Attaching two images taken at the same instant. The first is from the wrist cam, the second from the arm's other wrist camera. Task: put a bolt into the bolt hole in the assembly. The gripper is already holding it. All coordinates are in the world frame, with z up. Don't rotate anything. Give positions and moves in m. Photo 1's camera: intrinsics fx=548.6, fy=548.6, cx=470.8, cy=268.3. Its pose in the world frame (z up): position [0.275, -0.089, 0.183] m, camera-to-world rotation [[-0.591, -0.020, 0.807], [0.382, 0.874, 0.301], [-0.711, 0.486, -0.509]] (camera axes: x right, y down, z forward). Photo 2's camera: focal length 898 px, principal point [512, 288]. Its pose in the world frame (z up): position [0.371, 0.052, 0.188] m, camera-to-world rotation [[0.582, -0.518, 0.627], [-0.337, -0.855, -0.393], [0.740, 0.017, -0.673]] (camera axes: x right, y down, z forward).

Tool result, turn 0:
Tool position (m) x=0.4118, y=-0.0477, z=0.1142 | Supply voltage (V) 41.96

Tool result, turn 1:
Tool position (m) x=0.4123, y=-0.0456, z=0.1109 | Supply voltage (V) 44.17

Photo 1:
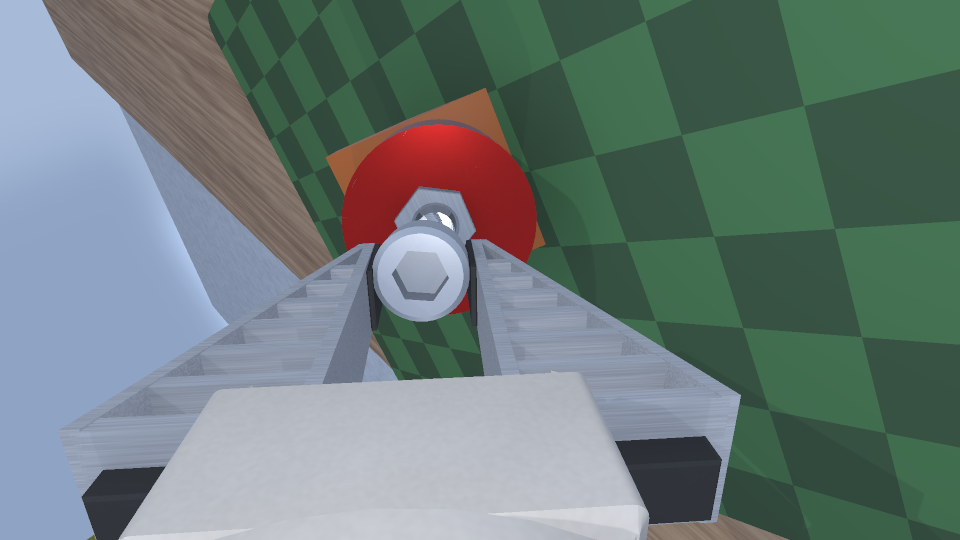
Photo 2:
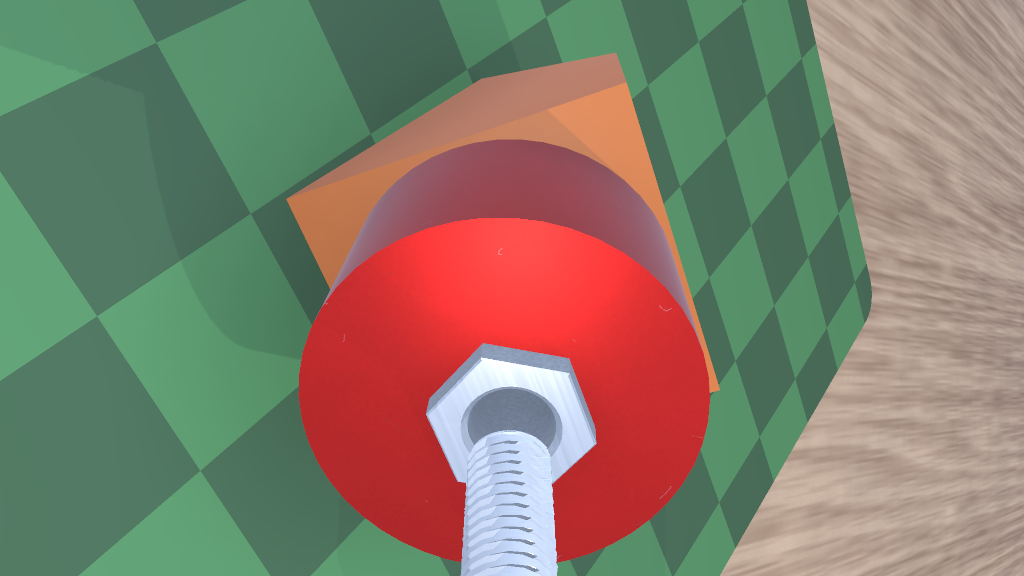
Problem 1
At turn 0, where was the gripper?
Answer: x=0.4118, y=-0.0477, z=0.1142

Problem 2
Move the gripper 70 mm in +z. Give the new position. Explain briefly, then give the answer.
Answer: Now at x=0.4123, y=-0.0456, z=0.1109
Move by x=0.0000, y=0.0000, z=0.0700
x: 0.4123 + 0.0000 = 0.4123
y: -0.0456 + 0.0000 = -0.0456
z: 0.1109 + 0.0700 = 0.1809
Final answer: x=0.4123, y=-0.0456, z=0.1809
